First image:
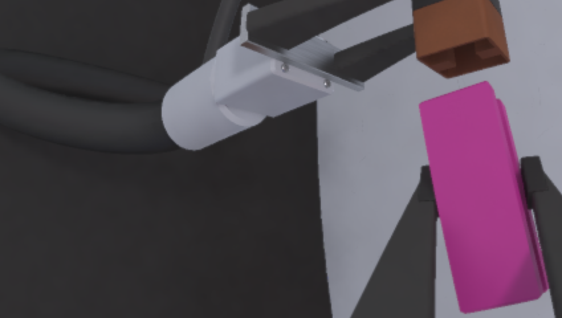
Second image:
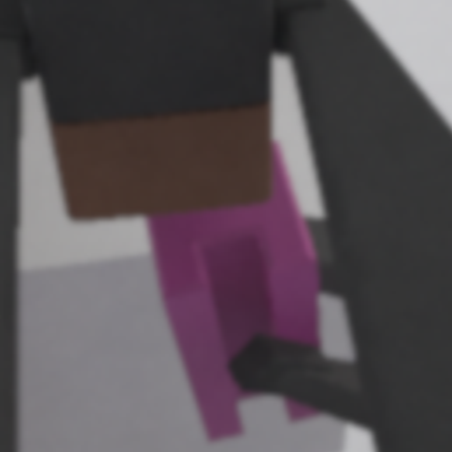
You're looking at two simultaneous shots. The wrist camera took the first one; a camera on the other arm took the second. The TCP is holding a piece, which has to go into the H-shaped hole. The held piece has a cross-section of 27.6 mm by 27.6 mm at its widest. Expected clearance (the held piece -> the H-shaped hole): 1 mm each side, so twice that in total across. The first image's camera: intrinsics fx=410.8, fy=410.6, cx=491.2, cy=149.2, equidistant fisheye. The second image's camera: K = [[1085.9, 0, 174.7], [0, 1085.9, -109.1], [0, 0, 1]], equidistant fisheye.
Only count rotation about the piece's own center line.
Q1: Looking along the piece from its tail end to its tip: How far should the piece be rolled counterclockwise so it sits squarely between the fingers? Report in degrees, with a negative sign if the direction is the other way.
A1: -14.9
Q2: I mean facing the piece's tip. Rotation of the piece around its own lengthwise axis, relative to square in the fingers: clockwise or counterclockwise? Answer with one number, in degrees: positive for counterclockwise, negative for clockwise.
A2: -14.9
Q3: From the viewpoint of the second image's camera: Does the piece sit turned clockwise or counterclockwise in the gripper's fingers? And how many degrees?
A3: clockwise, 14.9°
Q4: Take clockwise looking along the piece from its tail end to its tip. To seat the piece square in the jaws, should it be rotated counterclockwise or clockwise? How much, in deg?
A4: clockwise, 14.9°
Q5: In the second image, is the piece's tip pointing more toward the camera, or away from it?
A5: toward
